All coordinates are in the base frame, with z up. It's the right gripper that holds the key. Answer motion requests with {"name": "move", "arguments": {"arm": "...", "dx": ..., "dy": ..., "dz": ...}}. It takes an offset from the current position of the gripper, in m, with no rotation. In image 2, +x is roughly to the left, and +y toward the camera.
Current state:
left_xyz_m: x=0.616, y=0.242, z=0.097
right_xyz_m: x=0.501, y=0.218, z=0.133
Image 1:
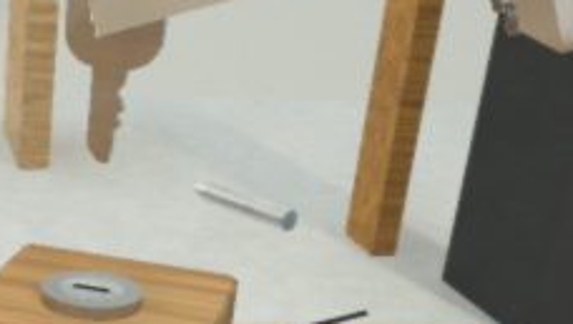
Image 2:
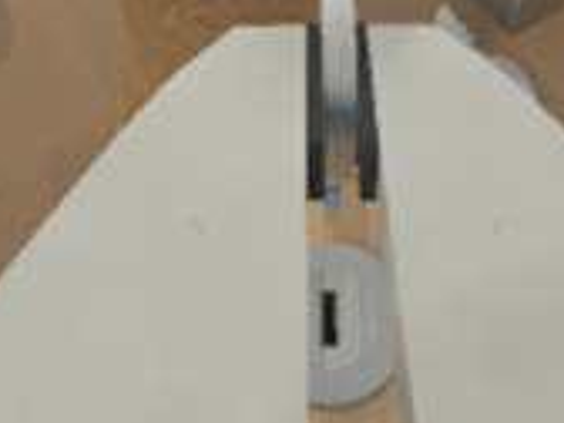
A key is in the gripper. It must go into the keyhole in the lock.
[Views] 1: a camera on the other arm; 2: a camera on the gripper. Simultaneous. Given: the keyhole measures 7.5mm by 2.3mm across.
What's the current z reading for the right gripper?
0.133 m
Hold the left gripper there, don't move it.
{"name": "move", "arguments": {"arm": "left", "dx": 0.000, "dy": 0.000, "dz": 0.000}}
